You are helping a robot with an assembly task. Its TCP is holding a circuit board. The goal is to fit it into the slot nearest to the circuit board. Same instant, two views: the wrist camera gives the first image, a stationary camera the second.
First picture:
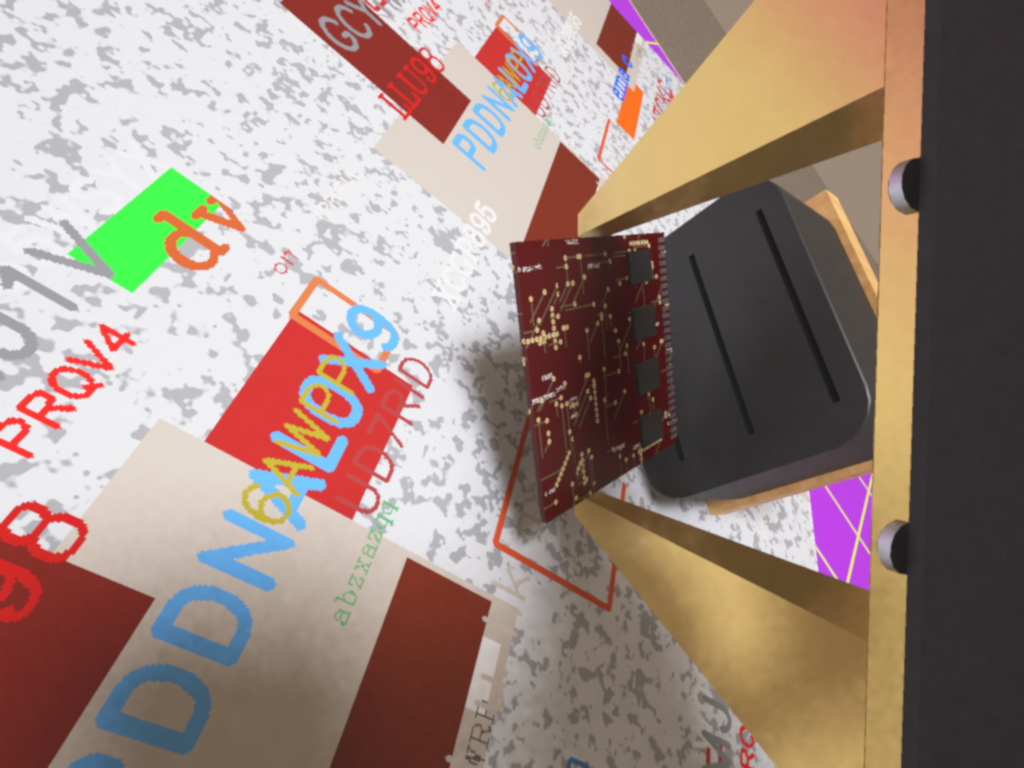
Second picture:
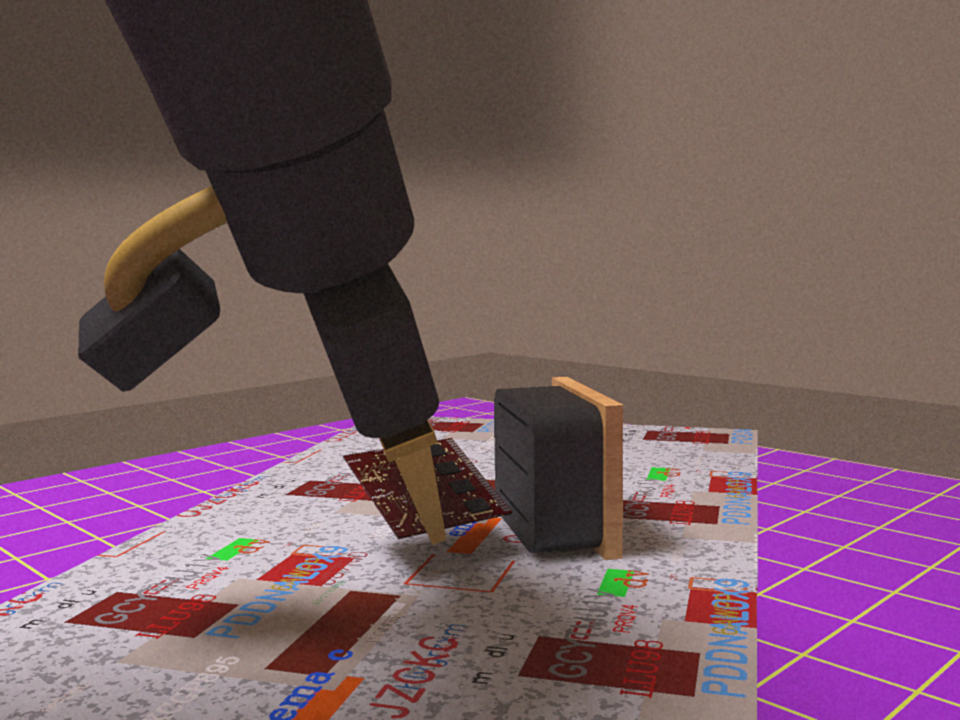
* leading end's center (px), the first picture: [668, 339]
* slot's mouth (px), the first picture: [719, 338]
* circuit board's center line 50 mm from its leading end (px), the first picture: [560, 378]
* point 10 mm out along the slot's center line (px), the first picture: [699, 332]
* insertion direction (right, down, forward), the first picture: [0.78, 0.13, 0.62]
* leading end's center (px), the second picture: [480, 474]
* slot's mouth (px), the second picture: [512, 459]
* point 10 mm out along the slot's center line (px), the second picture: [492, 461]
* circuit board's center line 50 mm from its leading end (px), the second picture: [390, 491]
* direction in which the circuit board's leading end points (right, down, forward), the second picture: [0.83, -0.09, 0.55]
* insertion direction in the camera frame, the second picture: [0.98, -0.05, 0.20]
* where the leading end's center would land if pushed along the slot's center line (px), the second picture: [513, 472]
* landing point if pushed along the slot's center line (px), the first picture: [702, 349]
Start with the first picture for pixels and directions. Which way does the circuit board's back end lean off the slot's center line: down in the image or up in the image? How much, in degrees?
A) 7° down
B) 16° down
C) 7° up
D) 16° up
B
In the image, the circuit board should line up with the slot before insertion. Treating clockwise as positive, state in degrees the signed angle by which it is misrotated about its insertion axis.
+27°
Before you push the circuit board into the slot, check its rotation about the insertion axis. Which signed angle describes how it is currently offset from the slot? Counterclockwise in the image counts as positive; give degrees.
-27°
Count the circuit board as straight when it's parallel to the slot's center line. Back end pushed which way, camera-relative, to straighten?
Away from the camera.
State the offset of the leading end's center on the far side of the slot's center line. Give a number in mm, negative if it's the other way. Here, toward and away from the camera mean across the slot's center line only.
4.1
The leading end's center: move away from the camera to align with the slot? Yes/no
no
